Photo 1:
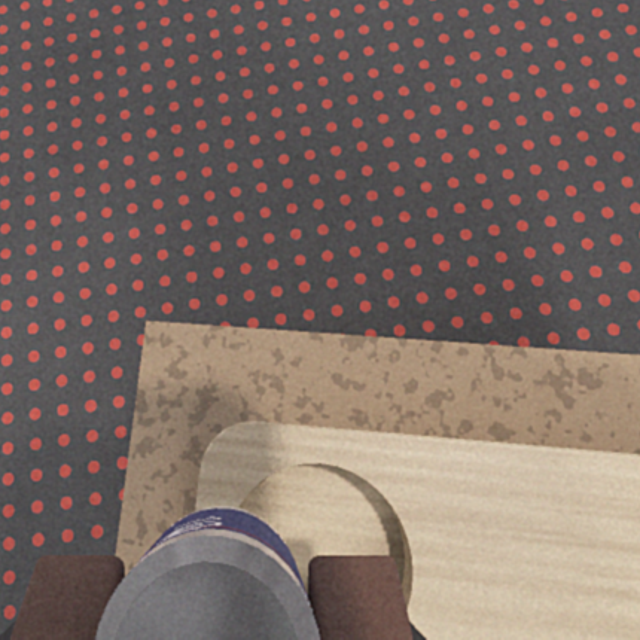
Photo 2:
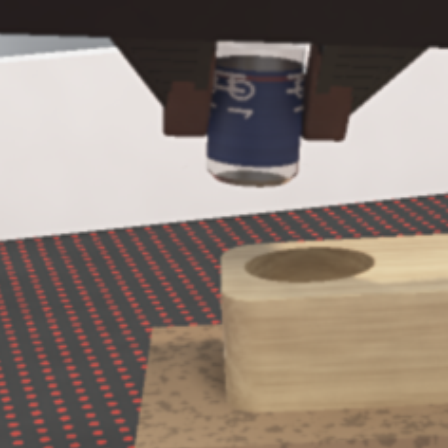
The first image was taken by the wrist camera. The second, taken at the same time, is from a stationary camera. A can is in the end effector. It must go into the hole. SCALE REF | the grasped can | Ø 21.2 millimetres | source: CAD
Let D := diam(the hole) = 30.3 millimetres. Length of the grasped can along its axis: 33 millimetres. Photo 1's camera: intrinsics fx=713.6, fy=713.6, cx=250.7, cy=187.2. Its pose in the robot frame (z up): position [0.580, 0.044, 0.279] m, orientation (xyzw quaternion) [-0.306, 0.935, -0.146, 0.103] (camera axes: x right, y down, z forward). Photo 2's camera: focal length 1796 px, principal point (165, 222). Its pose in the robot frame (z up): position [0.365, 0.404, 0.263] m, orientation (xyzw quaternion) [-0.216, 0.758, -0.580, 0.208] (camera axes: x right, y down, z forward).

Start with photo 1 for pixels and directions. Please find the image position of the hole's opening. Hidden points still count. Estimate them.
(316, 564)
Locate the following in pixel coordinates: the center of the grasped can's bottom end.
(220, 591)
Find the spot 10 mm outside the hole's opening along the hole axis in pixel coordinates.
(315, 575)
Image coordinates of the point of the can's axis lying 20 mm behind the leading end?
(213, 630)
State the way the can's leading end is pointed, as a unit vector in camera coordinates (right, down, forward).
[0.00, 0.33, 0.95]
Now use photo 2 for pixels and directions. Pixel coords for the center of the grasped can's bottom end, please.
(251, 178)
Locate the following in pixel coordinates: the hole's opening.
(309, 264)
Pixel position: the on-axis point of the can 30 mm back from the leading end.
(258, 48)
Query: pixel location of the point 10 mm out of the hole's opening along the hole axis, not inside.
(307, 222)
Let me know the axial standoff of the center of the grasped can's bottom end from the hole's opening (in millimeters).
21 mm
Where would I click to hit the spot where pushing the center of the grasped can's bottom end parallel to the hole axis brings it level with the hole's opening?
(256, 268)
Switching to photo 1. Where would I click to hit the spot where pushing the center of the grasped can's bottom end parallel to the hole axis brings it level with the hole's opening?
(239, 565)
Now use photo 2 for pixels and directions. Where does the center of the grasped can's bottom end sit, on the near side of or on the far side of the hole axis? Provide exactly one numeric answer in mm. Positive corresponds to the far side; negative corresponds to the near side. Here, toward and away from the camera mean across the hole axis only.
-2
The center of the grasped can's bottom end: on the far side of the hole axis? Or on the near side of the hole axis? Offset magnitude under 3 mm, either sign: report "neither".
neither
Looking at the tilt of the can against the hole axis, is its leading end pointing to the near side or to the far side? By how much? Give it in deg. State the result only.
far side, 0.2°
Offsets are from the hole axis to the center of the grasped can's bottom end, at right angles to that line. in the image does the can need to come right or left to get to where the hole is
right
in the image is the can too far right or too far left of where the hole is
too far left
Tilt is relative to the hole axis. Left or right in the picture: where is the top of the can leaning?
Right
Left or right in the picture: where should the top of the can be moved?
Left
